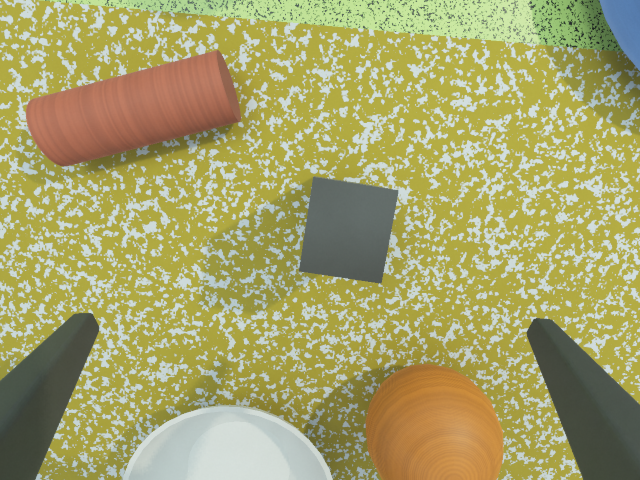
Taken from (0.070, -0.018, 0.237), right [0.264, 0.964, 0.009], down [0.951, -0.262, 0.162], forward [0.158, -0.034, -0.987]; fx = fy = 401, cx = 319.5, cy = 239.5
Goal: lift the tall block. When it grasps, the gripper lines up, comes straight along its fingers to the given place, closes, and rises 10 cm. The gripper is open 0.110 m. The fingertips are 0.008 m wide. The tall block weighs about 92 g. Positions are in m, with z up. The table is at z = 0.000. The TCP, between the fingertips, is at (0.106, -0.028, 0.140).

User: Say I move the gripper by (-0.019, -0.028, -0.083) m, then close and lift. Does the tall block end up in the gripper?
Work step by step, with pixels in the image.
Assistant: Open fingertips: (121, 231) and (364, 235)
Their height above the table: 0.057 m
Way in: a finger hits the tall block at (376, 281).
Answer: No.

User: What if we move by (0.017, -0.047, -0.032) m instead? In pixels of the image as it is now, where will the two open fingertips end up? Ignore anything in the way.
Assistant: (33, 368) and (354, 371)

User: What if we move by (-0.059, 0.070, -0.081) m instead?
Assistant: (307, 80) and (566, 84)
